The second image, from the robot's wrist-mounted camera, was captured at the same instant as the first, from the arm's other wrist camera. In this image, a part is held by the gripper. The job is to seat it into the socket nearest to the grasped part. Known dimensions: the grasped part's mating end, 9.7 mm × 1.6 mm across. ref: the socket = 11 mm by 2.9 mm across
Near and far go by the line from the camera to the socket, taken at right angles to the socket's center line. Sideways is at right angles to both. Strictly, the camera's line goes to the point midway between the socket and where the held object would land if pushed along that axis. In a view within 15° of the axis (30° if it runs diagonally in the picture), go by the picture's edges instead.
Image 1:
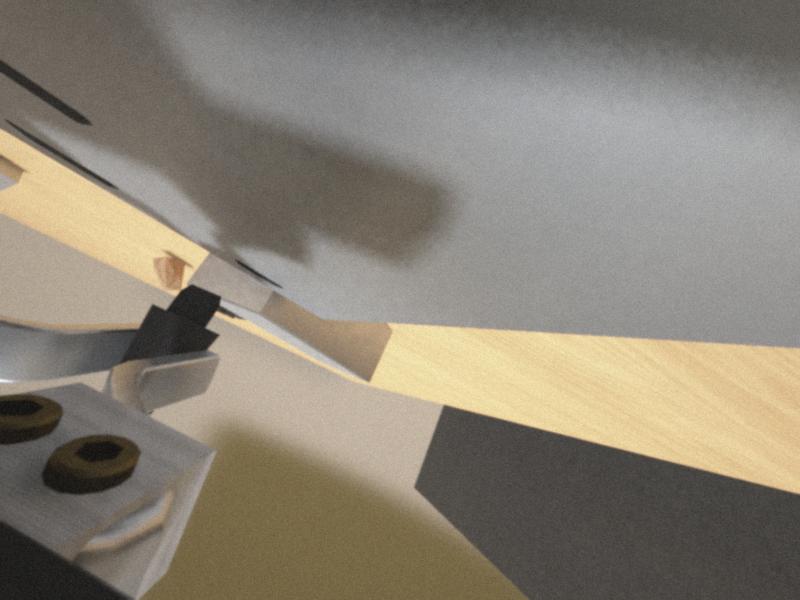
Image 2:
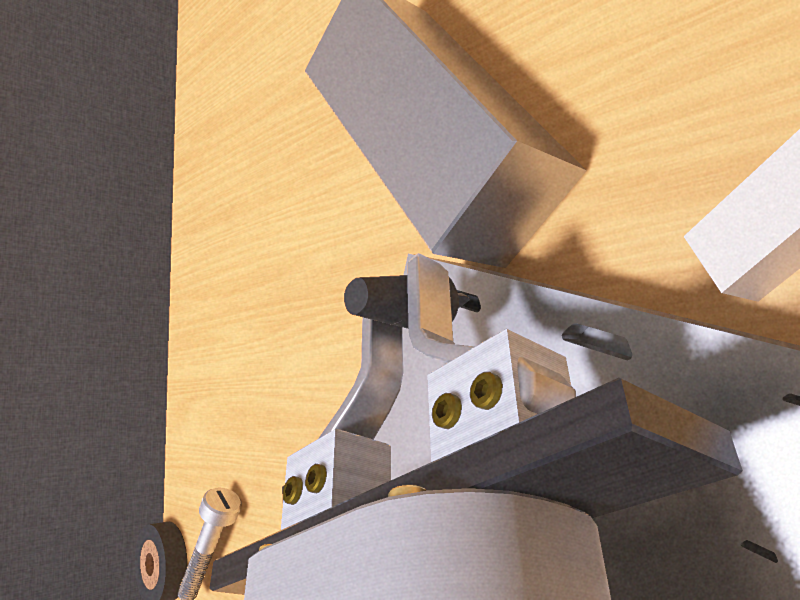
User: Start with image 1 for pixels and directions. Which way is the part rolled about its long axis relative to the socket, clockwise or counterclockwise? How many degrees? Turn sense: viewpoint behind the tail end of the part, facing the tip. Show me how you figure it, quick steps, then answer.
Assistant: Across its tip, its midline runs from [193, 285] to [222, 297]
Matched to the socket, that would run from [189, 281] to [225, 300]
So it's rolled about 43° counterclockwise
Answer: Counterclockwise, 43°

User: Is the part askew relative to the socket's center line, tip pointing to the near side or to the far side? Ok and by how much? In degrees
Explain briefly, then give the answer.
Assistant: If it were straight, the part would be seen about 85° from end-on
It's seen about 84° from end-on
Its tail end leans 85 - 84 = 1° to the near side, so its tip points to the far side
Answer: Far side, 1°

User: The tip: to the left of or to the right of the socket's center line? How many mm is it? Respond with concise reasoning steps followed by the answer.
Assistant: Tip at [208, 291], socket at [259, 274]
Gap along the axis ≈ 8.6 mm
Pushed straight in, it lands at [231, 257]
Its miss has a component of 32.3 px left
Scale that way ≈ 4.98 px/mm
Offset = 32.3 / 4.98 = 6.5 mm
Answer: Left, 6.5 mm

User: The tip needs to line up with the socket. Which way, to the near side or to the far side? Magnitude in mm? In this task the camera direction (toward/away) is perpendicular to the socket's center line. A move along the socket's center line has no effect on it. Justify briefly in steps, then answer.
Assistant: Image 1: tip at [208, 291], socket at [259, 274]
Image 2: tip at [457, 306], socket at [462, 299]
Let g be the gap along the axis, d the offset away from image 1's camera, and s the offset to the right in image 1
s ≈ -6.5 mm
In image 1 it looks 8.1 mm out along the axis: 0.98 g + 0.2 d + 0.01 s = 8.1
In image 2 it looks 1.5 mm across the axis (down is positive): -1.0 d - 0.03 s = 1.5
Solving: g = 8.6 mm, d = -1.3 mm
Answer: Far side, 1.3 mm

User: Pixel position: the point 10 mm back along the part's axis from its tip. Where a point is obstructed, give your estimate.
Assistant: [177, 334]

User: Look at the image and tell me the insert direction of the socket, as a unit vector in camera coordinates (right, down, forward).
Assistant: [0.40, -0.86, 0.33]

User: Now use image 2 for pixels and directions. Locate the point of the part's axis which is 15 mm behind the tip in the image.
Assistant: [406, 301]

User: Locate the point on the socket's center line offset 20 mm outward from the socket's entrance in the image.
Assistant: [399, 291]

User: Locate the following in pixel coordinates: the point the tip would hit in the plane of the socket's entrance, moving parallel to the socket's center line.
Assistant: [483, 308]

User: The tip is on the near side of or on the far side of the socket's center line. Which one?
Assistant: Near side

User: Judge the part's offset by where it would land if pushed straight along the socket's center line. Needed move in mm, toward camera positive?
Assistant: -6.4 mm
